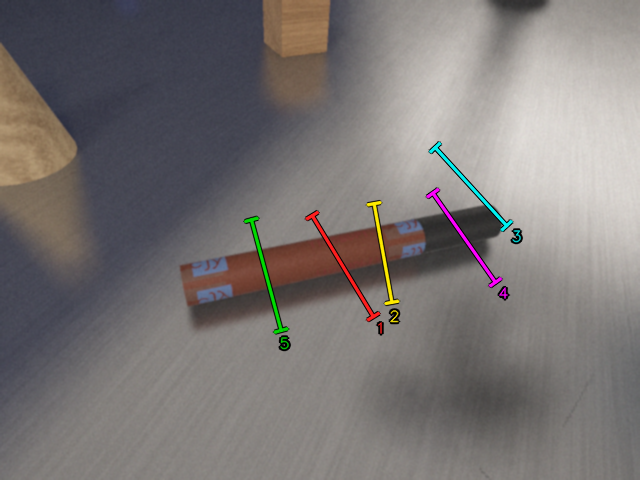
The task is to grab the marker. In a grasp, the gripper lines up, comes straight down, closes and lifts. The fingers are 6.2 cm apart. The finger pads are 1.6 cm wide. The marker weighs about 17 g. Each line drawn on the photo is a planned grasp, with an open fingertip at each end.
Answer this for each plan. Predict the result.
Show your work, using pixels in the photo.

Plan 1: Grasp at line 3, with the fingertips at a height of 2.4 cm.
Open fingertips: (435, 147) and (506, 225)
Way in: clear.
Between the pads: nothing. They close 0.8 cm short of it.
Answer: The fingers miss it, and close on air.
